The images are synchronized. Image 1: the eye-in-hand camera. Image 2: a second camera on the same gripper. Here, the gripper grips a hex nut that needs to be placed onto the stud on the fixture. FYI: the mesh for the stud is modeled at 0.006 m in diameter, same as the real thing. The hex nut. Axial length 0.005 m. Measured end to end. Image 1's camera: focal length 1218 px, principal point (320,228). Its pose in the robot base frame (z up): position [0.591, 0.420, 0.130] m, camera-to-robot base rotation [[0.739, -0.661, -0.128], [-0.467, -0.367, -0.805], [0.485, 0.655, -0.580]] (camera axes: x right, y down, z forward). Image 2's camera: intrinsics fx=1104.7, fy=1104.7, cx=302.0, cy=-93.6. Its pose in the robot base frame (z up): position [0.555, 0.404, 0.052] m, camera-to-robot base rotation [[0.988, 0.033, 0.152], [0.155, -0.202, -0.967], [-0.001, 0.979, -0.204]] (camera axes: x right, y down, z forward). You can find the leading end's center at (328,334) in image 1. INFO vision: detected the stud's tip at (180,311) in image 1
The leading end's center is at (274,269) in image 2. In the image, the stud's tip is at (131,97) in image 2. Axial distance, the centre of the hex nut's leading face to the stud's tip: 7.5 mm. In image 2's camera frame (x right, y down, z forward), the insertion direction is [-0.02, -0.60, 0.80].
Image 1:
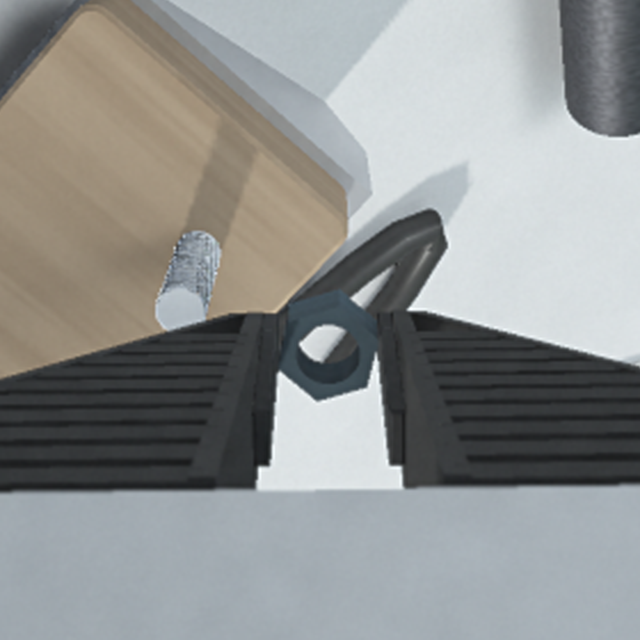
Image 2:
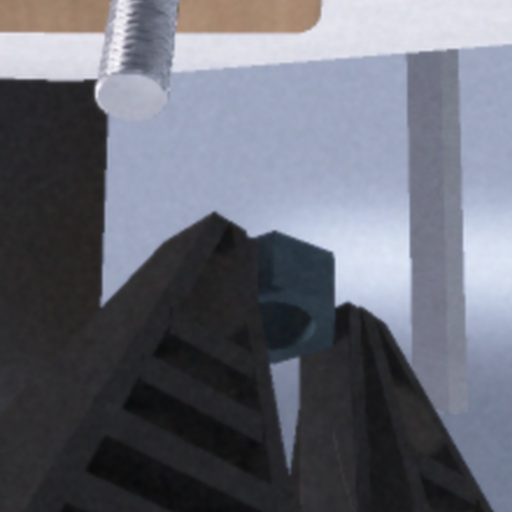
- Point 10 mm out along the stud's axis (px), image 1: (170,347)
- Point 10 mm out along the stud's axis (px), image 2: (116,199)
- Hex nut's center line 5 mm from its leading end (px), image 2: (272,325)
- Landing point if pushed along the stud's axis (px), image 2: (274,194)
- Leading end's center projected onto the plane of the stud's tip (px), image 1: (328,308)
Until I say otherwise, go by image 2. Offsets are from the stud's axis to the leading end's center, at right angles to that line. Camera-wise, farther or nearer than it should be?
Farther
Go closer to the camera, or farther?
Closer.
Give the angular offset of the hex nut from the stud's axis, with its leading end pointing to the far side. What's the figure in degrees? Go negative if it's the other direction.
0
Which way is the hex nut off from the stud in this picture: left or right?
right
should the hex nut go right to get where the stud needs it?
no
